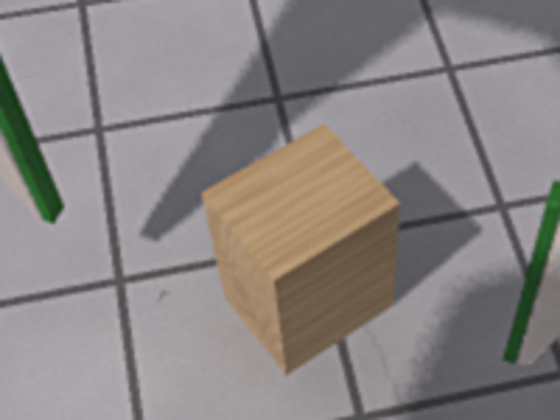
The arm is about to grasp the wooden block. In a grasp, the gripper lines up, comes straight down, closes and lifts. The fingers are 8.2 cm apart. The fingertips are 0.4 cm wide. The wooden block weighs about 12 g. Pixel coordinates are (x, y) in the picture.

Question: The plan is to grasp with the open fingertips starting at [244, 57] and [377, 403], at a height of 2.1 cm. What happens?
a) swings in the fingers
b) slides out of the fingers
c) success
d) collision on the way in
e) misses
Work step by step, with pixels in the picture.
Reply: Way in: clear.
The fingers overlap it by 1.4 cm from their tips.
Width at the pads: 2.3 cm
Once gripped, the pads press on it about 15° from head-on.
Weight: about 12 g
Center of mass: [304, 253], 0.2 cm horizontally from the middle of where it's gripped
The pads can hold that.
Answer: c
